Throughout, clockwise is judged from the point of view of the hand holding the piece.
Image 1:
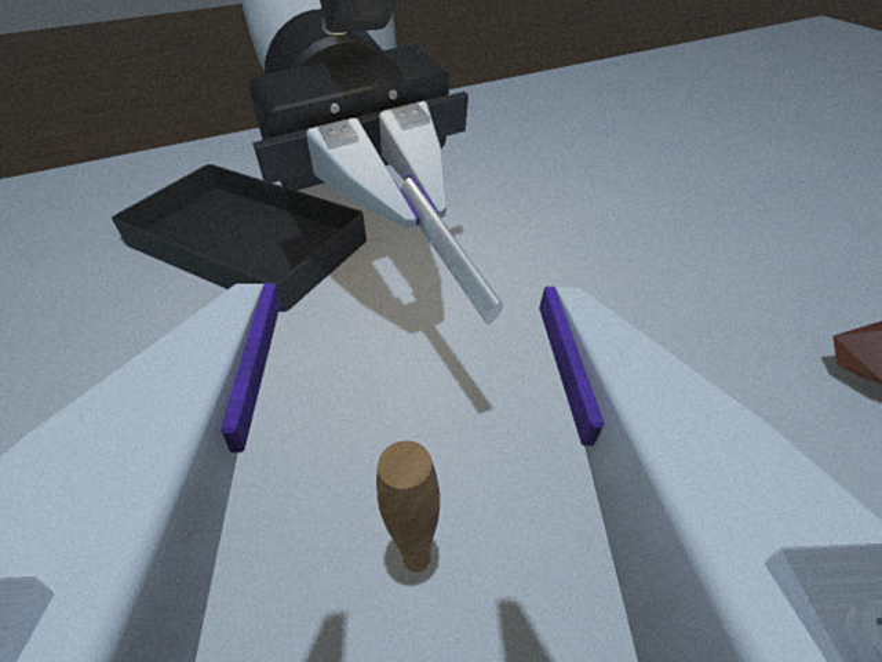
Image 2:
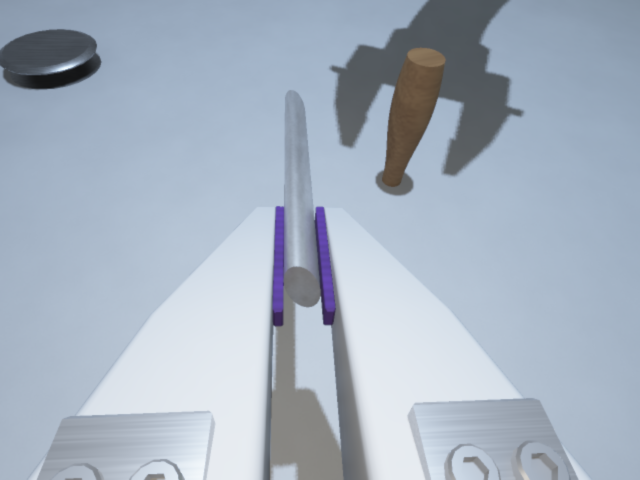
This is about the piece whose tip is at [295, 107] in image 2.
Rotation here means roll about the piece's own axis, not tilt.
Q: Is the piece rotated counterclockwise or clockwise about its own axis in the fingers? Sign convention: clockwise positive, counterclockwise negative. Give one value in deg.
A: -16
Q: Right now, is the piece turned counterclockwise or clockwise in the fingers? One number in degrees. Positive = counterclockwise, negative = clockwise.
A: 16
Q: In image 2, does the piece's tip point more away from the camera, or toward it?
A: Away
